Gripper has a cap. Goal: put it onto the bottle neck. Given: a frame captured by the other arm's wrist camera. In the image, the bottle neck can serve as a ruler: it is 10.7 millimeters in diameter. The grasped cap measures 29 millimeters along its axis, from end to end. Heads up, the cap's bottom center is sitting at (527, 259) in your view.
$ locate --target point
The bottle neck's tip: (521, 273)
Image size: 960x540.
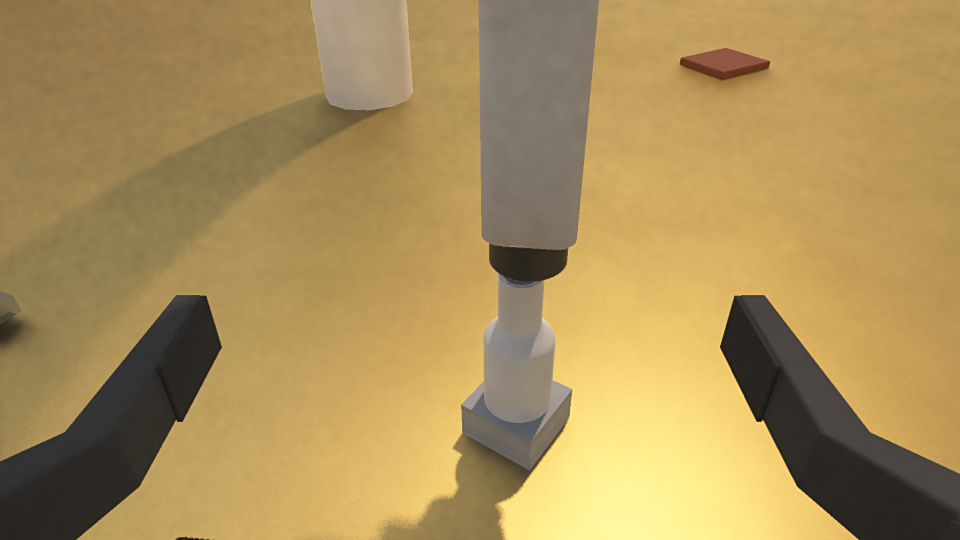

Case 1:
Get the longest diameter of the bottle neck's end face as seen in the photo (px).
46 px

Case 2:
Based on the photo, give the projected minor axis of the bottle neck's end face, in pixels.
27 px

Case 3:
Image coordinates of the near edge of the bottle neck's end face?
(520, 287)

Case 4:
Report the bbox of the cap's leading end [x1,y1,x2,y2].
[489, 238, 566, 282]

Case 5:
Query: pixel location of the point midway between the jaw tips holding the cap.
(533, 202)

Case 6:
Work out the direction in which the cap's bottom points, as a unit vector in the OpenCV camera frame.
[0.01, 0.82, 0.58]

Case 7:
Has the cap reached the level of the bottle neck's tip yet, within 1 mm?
no

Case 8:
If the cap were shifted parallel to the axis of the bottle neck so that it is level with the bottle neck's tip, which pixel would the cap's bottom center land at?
(526, 285)

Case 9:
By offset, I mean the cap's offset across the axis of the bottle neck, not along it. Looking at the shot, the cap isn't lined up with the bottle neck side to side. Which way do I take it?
Left

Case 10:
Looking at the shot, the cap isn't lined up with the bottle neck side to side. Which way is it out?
Right

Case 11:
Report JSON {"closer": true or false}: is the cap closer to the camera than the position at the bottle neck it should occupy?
{"closer": true}

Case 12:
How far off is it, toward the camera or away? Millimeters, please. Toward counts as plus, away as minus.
+4.7 mm

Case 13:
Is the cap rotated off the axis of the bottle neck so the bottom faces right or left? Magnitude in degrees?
0 degrees
